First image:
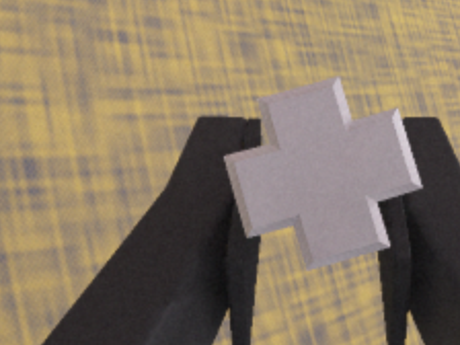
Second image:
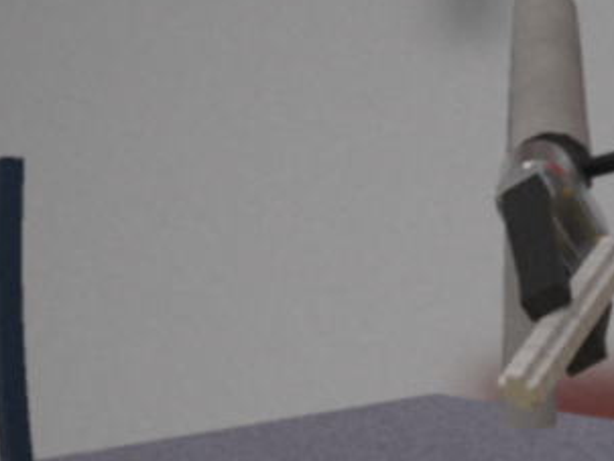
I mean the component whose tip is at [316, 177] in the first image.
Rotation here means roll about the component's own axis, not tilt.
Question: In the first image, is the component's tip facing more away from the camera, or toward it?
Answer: away
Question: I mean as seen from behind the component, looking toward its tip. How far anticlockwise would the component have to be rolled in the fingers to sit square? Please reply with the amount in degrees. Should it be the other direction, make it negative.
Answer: -16
